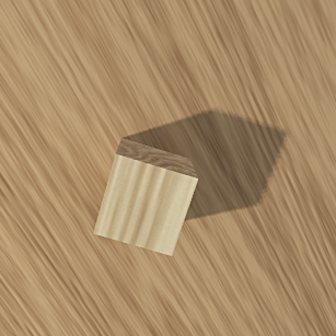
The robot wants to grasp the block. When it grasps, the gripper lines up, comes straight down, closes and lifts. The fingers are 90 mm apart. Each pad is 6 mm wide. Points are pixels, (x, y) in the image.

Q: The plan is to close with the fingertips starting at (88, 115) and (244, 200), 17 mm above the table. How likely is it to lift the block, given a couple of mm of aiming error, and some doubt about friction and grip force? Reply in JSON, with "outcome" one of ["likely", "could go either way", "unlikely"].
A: {"outcome": "could go either way"}
